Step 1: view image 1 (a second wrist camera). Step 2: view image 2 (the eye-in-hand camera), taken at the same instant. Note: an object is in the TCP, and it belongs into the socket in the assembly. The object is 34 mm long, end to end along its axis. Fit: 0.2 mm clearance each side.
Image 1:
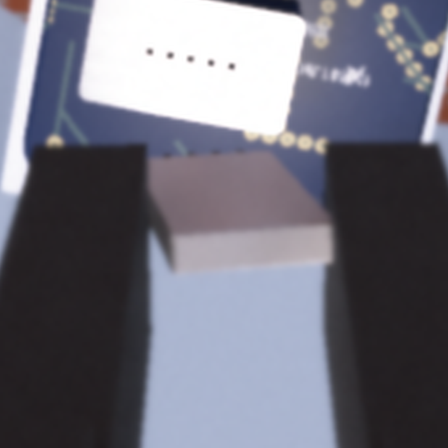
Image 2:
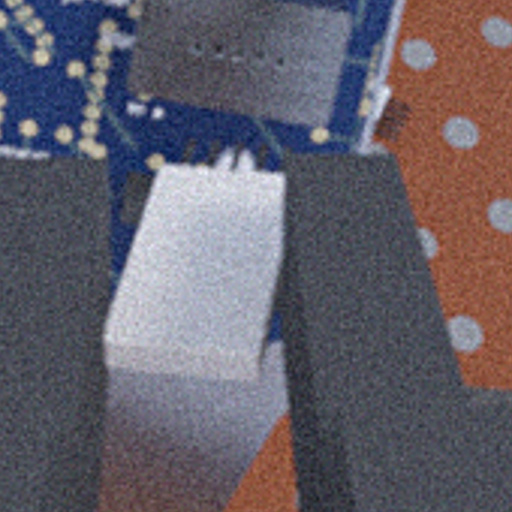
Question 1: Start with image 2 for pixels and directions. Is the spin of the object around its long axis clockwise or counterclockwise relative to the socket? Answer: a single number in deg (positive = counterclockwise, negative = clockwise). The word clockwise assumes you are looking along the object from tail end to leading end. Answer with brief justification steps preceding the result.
Across its leading end, its midline runs from [188, 140] to [291, 148]
Matched to the socket, that would run from [189, 132] to [290, 157]
So it's rolled about 11° counterclockwise
Final answer: 11
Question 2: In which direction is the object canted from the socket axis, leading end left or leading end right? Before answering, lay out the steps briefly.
Leading end at [240, 144]
30 mm back along its center line: [188, 330]
If it were straight, that would be at [250, 279]
The difference has a component of 66.2 px left
At about 11.36 px/mm, that's 66.2 / 11.36 = 5.8 mm
Its tail end leans asin(5.8 / 30) = 11° that way, so its leading end points right
Final answer: right
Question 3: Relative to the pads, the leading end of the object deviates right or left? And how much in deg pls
10° right
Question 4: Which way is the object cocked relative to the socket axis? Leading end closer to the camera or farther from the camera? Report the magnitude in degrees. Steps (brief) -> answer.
Leading end at [240, 144]
30 mm back along its center line: [188, 330]
If it were straight, that would be at [250, 279]
The difference has a component of 51.9 px farther from the camera
At about 9.82 px/mm, that's 51.9 / 9.82 = 5.3 mm
Its tail end leans asin(5.3 / 30) = 10° that way, so its leading end points closer to the camera
Final answer: 10° closer
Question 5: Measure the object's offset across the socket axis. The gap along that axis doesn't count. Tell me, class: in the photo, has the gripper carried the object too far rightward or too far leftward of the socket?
It has carried it too far leftward.
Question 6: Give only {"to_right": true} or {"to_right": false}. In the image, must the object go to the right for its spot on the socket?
{"to_right": true}
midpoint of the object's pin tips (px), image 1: [191, 156]
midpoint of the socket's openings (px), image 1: [190, 59]
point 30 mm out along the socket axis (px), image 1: [183, 162]
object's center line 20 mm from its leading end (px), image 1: [224, 204]
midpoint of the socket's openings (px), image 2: [239, 54]
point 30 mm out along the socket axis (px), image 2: [247, 152]
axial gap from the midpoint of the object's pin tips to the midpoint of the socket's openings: 28.1 mm
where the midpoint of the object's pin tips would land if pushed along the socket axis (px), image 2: [233, 53]
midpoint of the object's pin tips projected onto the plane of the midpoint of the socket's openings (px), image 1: [196, 60]
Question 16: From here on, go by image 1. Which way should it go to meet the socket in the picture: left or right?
Left
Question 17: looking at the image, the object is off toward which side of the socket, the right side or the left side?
the right side
